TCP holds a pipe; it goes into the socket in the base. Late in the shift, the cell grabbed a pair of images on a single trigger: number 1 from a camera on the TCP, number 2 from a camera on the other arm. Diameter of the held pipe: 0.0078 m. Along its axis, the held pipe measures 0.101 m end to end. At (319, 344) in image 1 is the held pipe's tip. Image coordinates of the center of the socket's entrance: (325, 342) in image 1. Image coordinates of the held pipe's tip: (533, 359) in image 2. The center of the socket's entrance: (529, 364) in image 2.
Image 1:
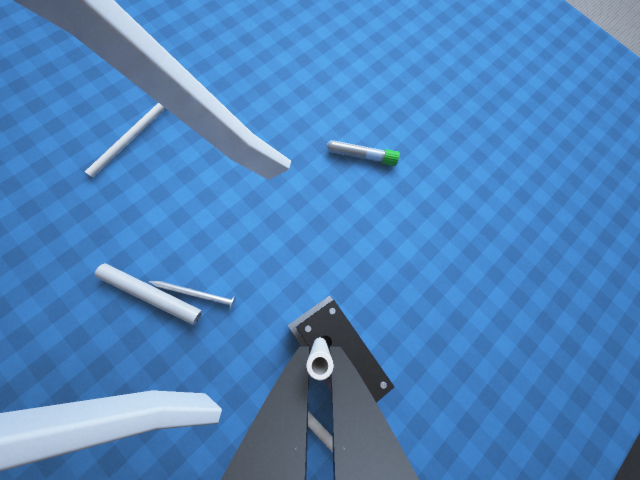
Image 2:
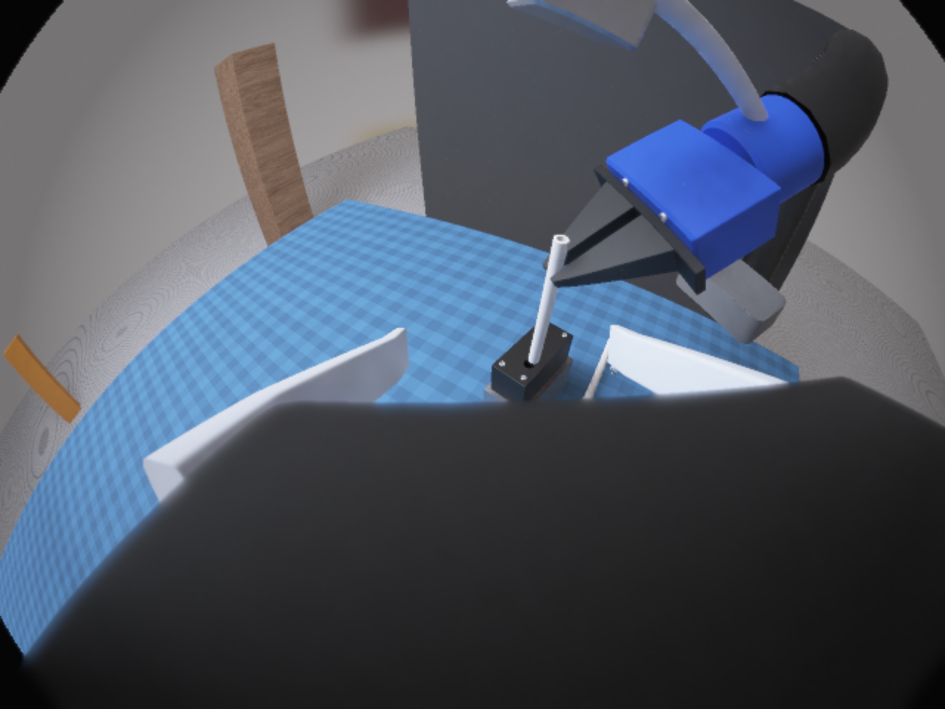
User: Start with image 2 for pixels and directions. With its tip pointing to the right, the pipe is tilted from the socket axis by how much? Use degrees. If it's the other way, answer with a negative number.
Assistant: -3

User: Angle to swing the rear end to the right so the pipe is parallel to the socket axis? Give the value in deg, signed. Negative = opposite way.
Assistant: -3

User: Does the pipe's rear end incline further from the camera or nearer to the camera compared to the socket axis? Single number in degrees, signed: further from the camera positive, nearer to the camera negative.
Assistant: -5

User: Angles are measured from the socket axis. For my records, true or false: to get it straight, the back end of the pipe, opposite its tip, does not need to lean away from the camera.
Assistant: False

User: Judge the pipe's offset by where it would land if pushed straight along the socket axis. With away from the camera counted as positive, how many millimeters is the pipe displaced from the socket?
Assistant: -3.8 mm

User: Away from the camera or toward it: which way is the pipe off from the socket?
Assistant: toward
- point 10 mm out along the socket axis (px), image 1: (327, 343)
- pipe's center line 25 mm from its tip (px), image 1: (319, 347)
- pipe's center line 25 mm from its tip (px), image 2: (539, 336)
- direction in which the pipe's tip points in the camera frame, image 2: [-0.02, 0.58, 0.81]
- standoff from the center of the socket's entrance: 10.4 mm
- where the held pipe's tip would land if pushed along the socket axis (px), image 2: (532, 368)
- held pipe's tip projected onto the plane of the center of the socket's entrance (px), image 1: (318, 343)

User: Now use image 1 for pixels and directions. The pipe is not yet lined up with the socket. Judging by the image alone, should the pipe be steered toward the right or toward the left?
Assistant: Toward the right
